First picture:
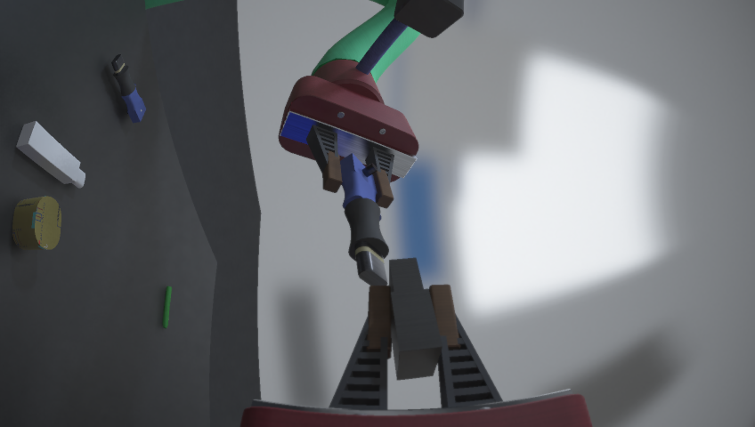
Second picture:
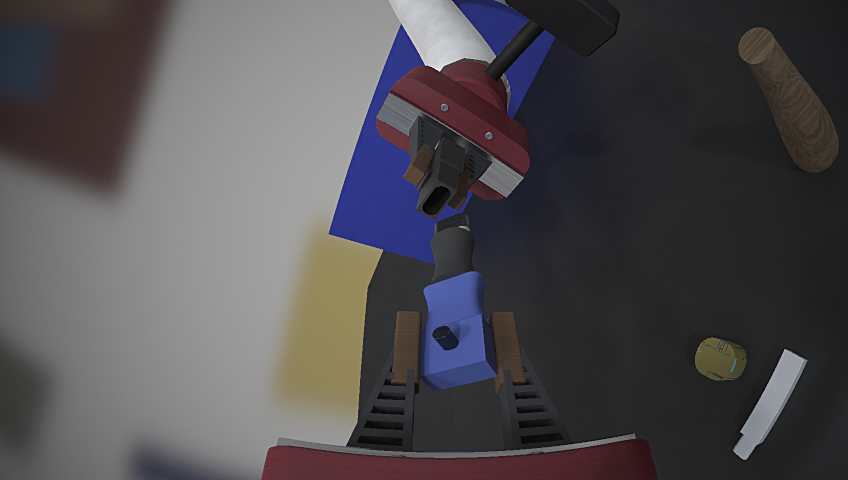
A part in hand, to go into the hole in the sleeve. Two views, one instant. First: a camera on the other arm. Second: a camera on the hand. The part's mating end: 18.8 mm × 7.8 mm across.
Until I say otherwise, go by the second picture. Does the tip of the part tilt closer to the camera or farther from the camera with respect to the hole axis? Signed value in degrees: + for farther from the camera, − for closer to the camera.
4
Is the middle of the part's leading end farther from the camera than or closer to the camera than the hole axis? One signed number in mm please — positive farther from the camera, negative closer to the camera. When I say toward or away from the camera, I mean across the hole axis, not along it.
9.8
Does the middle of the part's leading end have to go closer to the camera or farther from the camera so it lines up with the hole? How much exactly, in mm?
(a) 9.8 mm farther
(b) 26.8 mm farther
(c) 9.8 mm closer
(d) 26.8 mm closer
c
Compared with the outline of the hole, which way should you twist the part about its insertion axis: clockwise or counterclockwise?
Twist it counterclockwise.
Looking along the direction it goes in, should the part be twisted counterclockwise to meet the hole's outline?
Yes.
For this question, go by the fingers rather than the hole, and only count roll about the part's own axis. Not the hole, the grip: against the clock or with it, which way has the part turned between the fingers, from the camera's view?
against
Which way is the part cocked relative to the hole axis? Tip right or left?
Left
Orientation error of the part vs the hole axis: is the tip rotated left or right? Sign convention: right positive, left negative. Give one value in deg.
-5
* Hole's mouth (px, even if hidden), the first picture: [401, 276]
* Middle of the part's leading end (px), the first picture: [373, 280]
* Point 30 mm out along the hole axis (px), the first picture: [393, 232]
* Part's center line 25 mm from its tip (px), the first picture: [367, 240]
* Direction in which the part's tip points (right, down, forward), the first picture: [0.14, 0.68, -0.72]
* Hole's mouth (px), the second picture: [436, 201]
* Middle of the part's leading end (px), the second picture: [451, 222]
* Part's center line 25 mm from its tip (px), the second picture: [453, 254]
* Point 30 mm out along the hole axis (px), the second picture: [428, 240]
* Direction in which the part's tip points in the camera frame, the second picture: [0.03, -0.62, 0.78]
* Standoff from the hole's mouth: 3.3 mm
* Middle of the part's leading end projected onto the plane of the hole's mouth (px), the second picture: [451, 218]
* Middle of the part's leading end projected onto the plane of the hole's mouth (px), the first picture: [374, 285]
